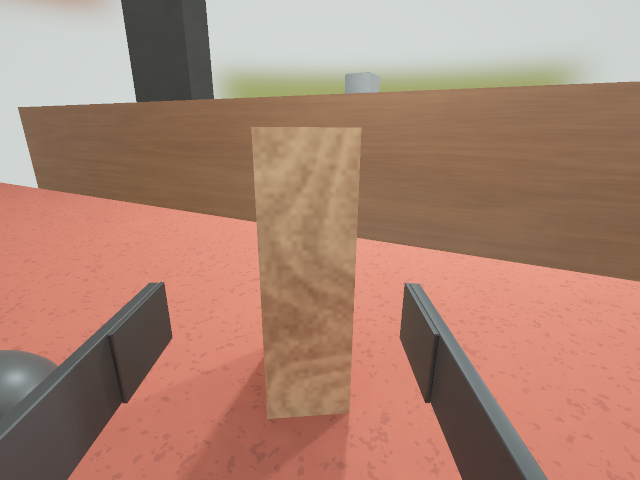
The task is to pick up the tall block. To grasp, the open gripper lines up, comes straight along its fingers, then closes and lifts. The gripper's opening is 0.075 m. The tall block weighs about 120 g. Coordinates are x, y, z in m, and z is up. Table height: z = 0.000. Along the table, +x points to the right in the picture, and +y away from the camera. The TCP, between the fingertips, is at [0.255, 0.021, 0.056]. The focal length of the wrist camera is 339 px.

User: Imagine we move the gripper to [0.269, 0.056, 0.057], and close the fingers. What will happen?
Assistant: It's held firmly, and lifts cleanly.

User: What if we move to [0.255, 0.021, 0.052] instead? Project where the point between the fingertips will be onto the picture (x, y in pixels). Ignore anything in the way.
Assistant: [286, 321]

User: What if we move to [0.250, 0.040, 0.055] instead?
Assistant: [278, 287]
